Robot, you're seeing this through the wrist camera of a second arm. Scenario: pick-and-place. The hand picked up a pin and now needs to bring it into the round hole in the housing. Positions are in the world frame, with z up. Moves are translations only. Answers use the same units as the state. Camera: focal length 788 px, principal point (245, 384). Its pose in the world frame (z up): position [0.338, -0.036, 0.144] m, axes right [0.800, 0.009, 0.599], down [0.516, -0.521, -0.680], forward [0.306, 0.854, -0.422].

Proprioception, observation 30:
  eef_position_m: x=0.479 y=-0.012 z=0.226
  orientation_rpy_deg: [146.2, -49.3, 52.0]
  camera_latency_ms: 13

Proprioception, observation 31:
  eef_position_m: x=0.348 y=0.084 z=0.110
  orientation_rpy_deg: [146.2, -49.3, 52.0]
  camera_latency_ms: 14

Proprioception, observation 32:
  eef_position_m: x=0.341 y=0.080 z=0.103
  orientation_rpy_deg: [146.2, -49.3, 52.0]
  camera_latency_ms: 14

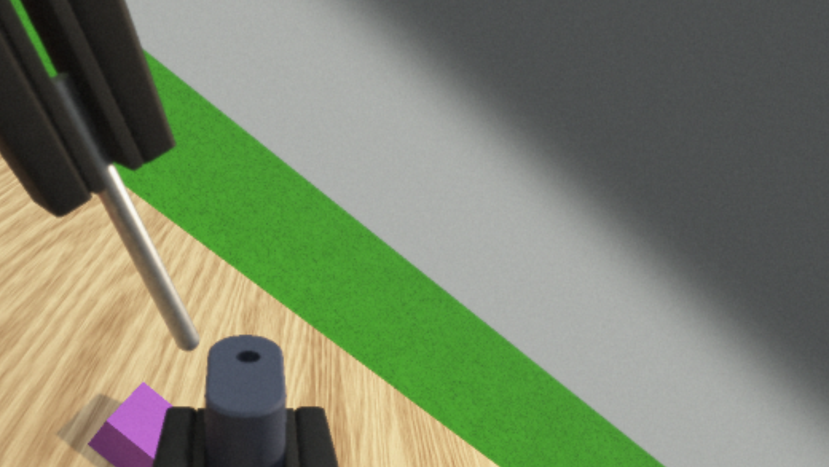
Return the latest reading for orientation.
[146.2, -49.3, 52.0]
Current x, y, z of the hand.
x=0.341 y=0.080 z=0.103
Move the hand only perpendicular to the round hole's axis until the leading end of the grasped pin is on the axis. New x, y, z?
x=0.349 y=0.087 z=0.109
